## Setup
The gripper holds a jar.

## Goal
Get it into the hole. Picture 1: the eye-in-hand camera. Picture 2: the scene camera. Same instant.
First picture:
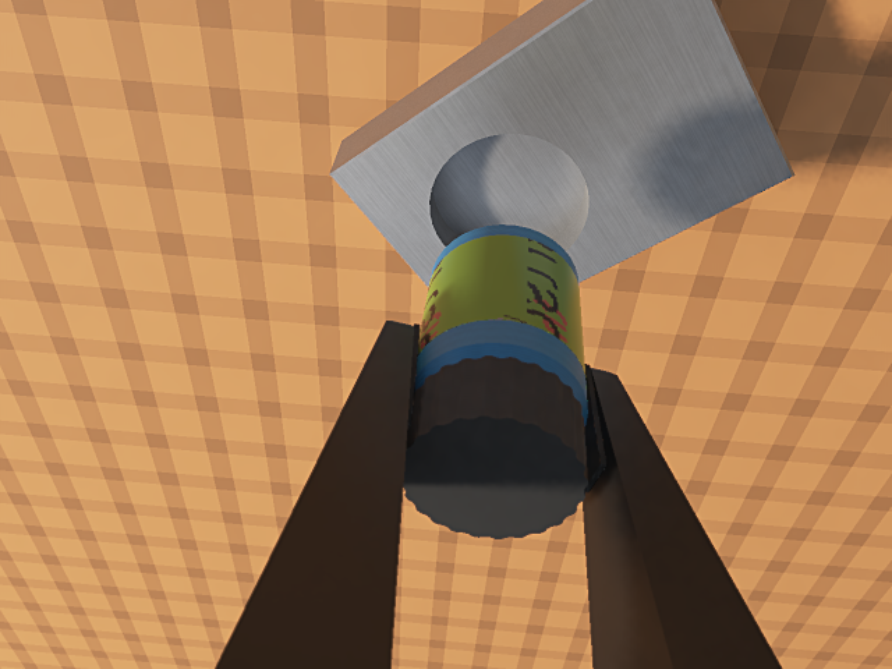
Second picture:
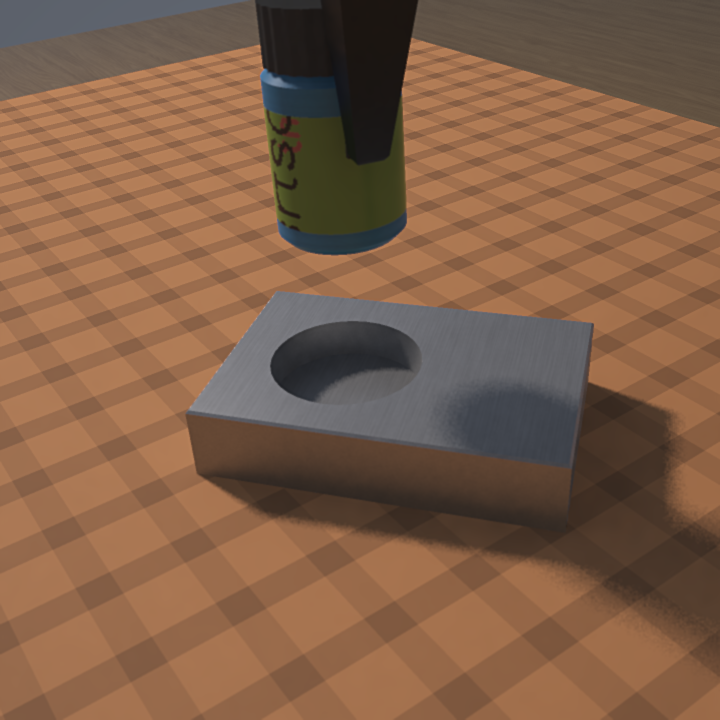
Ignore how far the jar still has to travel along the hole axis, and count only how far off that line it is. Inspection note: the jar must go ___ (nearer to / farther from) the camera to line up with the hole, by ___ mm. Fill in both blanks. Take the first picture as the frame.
Farther from, 2.4 mm

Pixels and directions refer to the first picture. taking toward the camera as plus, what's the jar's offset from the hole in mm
+2.4 mm
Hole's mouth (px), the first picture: [508, 208]
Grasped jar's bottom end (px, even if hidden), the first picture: [504, 282]
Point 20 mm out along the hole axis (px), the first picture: [508, 258]
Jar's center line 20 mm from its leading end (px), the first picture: [499, 350]
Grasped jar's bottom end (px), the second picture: [343, 232]
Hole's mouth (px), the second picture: [346, 360]
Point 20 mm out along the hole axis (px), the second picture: [340, 284]
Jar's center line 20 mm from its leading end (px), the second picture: [336, 142]
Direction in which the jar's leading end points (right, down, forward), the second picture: [0.06, 0.85, 0.52]
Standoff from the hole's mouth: 31.8 mm
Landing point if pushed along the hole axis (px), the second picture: [351, 354]
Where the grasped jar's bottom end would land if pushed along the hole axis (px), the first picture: [504, 199]

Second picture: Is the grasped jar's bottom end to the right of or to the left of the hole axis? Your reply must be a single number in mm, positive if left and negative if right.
-1.3

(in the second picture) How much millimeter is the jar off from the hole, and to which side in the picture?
1.3 mm to the right

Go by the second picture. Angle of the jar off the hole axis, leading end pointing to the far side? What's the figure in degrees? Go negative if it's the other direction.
-2

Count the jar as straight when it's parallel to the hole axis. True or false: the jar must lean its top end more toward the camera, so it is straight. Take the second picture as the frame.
True
